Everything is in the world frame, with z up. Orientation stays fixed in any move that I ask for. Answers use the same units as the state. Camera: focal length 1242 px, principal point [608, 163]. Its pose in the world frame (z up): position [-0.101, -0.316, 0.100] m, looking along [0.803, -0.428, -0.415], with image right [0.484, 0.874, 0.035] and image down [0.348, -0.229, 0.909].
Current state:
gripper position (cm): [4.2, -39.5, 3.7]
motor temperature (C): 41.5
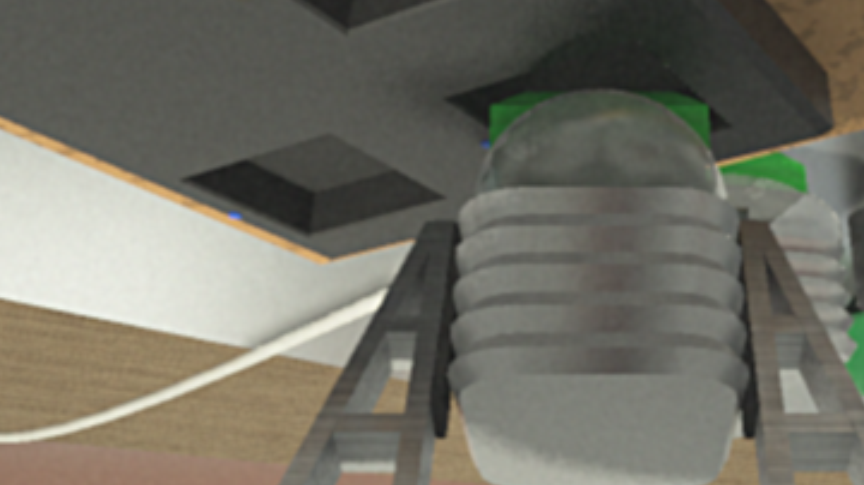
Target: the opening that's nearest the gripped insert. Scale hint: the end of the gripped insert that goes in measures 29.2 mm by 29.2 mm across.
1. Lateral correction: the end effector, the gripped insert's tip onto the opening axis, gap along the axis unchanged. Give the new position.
[4.0, -39.5, 3.7]
